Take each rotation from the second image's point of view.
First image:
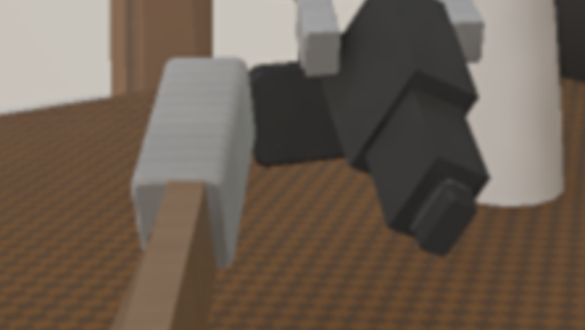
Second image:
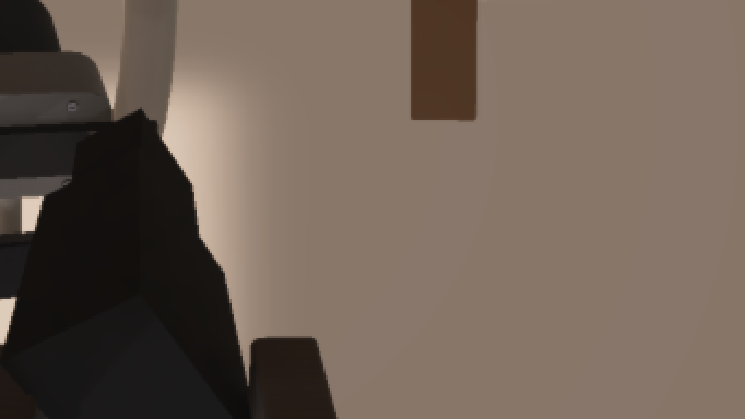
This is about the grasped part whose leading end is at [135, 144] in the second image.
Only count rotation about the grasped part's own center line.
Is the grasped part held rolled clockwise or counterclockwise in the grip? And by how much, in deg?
30° counterclockwise

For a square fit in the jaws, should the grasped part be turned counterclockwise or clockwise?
Clockwise
